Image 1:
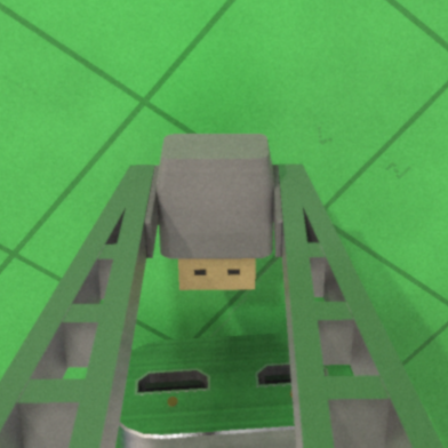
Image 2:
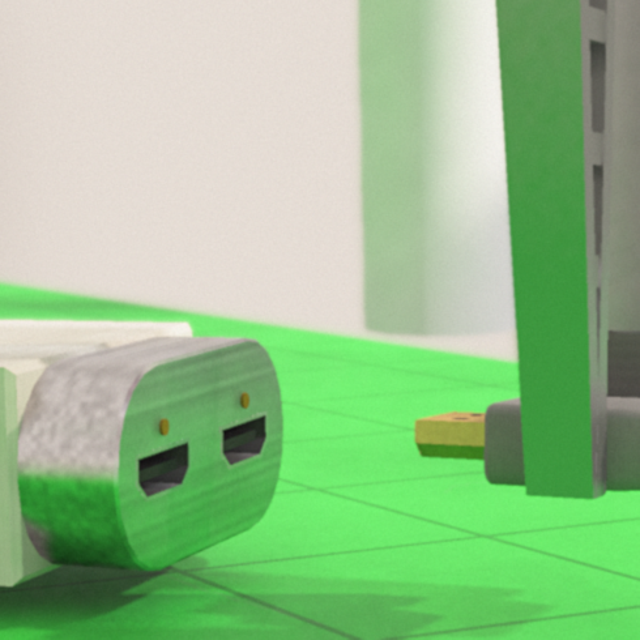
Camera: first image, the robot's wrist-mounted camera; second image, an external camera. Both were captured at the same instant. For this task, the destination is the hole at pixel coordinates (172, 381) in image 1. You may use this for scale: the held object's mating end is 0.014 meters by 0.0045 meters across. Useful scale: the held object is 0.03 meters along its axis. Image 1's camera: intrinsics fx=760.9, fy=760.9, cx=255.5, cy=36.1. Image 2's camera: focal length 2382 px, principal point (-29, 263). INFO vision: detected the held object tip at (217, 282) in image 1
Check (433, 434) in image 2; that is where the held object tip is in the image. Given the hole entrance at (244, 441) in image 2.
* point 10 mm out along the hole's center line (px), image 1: (171, 344)
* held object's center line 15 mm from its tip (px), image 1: (216, 216)
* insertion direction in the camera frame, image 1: [-0.01, 0.92, 0.40]
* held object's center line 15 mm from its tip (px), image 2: (560, 440)
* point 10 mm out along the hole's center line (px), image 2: (319, 444)
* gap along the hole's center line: 28 mm
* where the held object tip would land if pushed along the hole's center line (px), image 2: (214, 425)
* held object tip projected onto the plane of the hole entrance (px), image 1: (219, 391)

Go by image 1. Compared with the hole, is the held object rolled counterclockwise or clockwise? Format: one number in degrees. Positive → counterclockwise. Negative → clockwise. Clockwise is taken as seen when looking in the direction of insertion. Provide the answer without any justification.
-4

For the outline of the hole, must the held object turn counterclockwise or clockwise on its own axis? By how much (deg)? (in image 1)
4° counterclockwise

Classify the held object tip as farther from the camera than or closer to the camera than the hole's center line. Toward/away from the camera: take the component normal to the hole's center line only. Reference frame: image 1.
closer

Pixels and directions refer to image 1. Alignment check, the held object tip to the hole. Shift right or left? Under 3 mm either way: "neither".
left

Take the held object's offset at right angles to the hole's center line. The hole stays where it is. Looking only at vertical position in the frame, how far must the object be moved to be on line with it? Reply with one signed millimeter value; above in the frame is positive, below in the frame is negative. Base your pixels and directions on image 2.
-2 mm

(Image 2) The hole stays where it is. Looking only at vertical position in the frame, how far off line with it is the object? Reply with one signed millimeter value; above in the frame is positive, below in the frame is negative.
+2 mm
